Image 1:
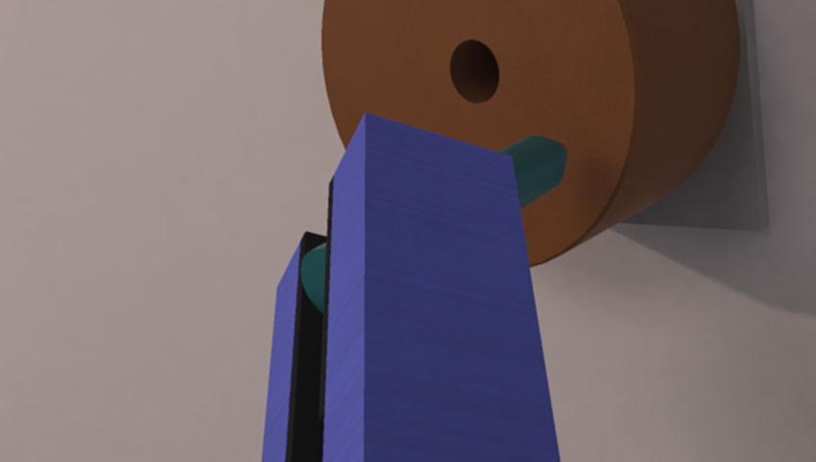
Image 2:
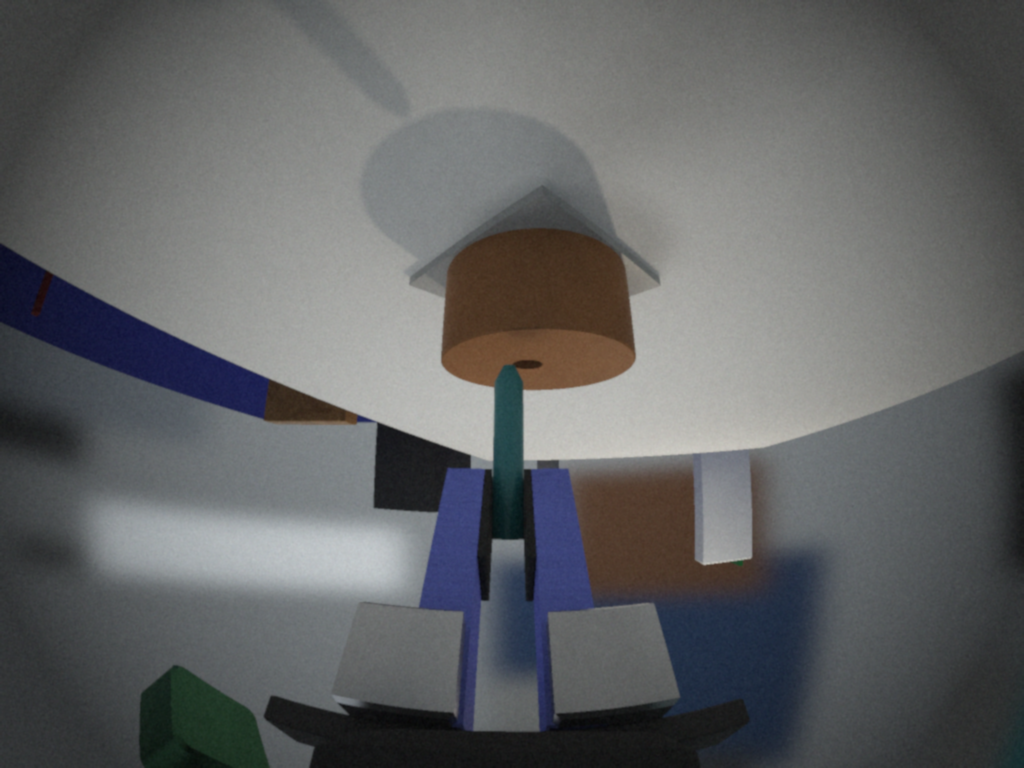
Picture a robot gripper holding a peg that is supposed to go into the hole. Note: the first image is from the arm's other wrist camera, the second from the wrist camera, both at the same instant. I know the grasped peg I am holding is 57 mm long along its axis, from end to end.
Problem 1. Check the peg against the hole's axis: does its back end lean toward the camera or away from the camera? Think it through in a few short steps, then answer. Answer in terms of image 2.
If it were straight, the peg would be seen about 72° from end-on
It's seen about 68° from end-on
Its back end leans 72 - 68 = 4° toward the camera, so its leading end points away from the camera
Final answer: Toward
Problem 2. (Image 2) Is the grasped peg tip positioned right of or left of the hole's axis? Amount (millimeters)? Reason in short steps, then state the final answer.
Leading end at (509,366), hole at (527,364)
Gap along the axis ≈ 9.4 mm
Pushed straight in, it lands at (509,341)
Its miss has a component of 18.1 px left
Scale that way ≈ 2.65 px/mm
Offset = 18.1 / 2.65 = 6.8 mm
Final answer: Left, 6.8 mm
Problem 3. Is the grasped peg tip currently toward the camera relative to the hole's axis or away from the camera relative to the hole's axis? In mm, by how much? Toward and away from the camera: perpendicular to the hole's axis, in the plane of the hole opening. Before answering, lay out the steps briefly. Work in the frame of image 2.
Image 2: leading end at (509,366), hole at (527,364)
Image 1: leading end at (556,152), hole at (474,71)
Let g be the gap along the axis, d the offset away from image 2's camera, and s the offset to the right in image 2
s ≈ -6.9 mm
In image 2 it looks 0.7 mm out along the axis: 0.95 g + 0.31 d + 0.01 s = 0.7
In image 1 it looks 17.1 mm across the axis (down is positive): -0.8 d + 0.6 s = 17.1
Solving: g = 9.5 mm, d = -26.6 mm
Final answer: Toward, 26.6 mm
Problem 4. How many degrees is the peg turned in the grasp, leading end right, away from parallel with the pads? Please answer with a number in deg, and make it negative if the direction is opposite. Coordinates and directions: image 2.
0
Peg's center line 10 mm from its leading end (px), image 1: (525,170)
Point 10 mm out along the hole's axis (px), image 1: (440,81)
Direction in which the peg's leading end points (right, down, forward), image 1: [0.62, -0.35, 0.70]
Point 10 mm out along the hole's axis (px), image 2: (527,388)
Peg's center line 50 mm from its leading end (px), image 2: (507,517)
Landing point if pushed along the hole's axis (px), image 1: (586,140)
